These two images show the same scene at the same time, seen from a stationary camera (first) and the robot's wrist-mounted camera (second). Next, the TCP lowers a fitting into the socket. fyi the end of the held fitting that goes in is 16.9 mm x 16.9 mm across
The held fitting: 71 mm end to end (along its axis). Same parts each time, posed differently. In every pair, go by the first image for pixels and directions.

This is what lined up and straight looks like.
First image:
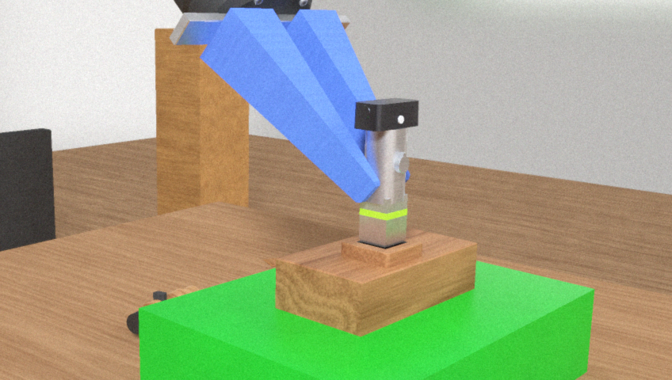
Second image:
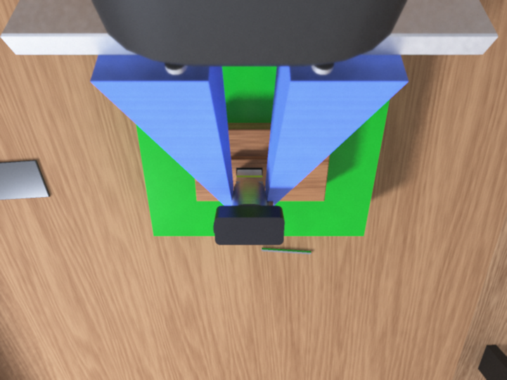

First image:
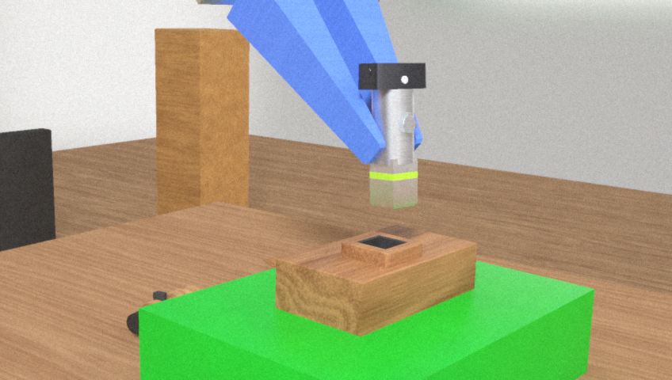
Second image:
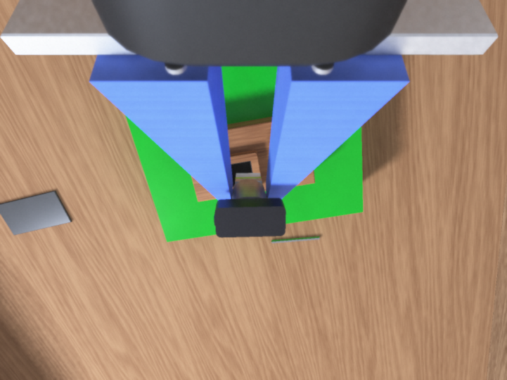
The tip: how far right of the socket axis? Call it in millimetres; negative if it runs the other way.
5.1
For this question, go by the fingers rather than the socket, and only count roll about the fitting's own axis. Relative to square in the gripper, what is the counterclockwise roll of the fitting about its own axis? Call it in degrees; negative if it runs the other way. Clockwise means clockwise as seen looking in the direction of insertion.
1

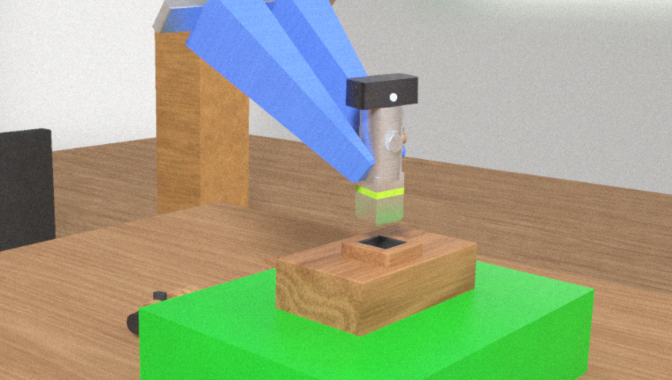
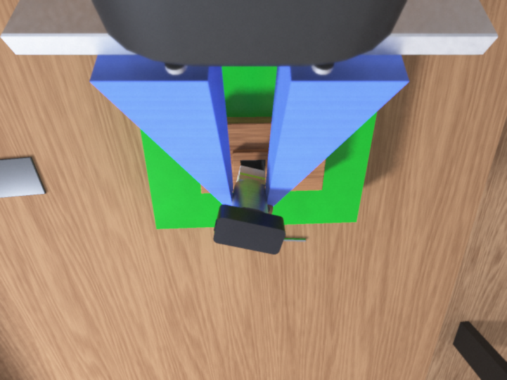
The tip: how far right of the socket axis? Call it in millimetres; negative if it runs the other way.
-2.2
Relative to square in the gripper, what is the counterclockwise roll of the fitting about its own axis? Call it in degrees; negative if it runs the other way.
-14

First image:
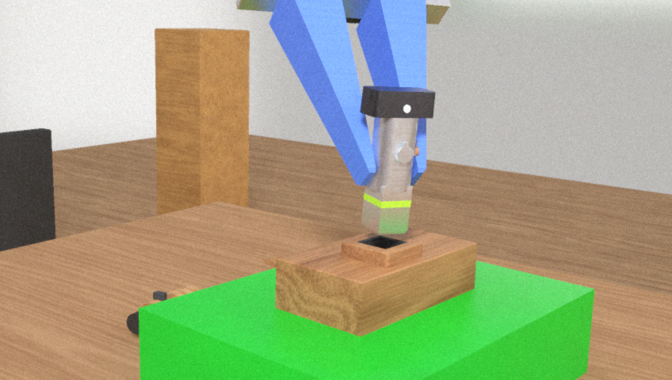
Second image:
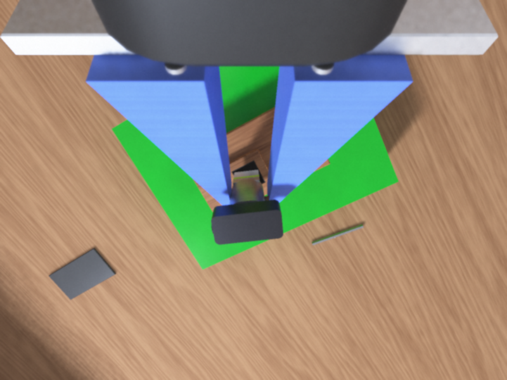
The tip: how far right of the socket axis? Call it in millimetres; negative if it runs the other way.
0.5
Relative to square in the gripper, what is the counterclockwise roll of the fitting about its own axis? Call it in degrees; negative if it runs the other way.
7

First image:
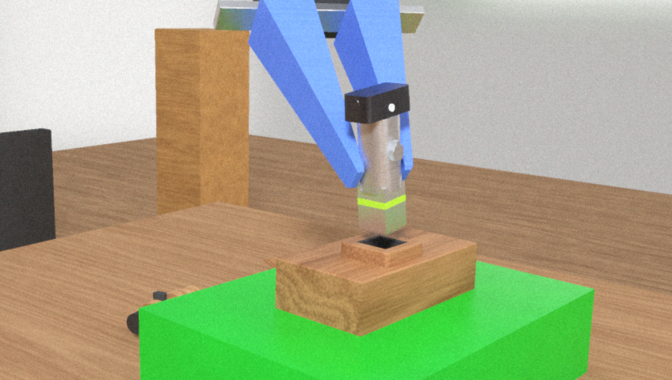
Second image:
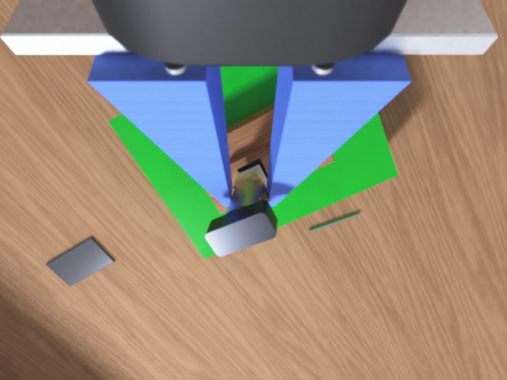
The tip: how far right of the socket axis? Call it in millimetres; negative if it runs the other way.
0.1
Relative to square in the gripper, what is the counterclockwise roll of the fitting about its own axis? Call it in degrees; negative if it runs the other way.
27

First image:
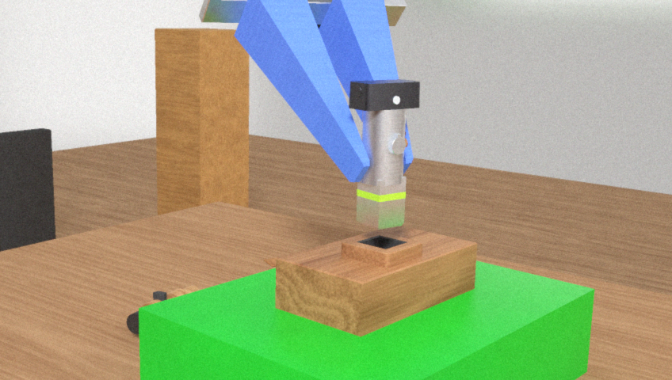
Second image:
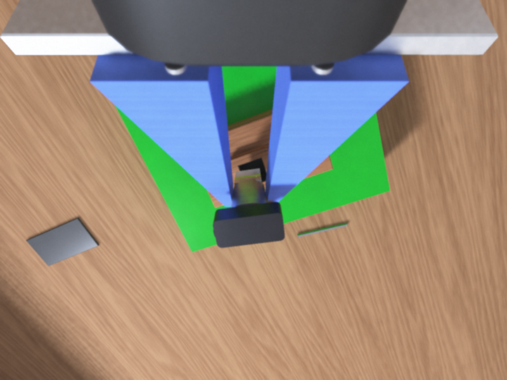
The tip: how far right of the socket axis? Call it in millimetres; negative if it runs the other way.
-1.4
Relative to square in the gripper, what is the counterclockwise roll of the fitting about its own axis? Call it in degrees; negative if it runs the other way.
8
